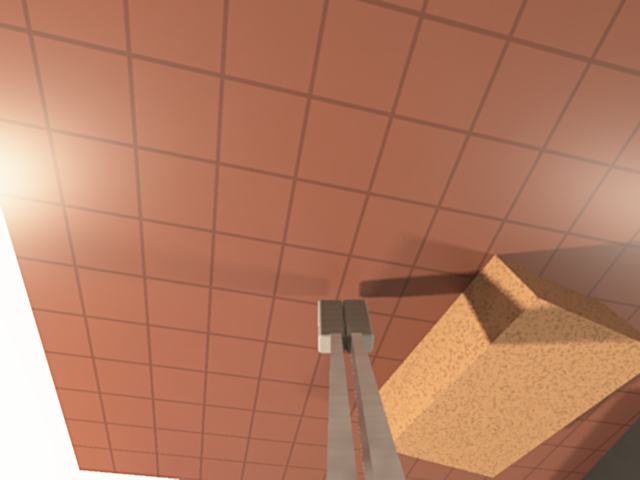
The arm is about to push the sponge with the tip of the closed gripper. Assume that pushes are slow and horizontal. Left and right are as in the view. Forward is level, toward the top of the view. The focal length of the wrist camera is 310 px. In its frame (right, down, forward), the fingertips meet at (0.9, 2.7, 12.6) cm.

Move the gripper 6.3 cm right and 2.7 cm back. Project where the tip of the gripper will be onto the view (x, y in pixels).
(481, 352)

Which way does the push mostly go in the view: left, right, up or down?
right

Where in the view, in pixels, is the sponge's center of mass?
(493, 378)

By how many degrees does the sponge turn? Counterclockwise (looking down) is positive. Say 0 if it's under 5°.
-14

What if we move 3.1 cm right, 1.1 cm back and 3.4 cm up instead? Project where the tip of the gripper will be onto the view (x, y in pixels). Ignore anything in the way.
(442, 401)

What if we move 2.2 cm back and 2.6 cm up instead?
(345, 399)
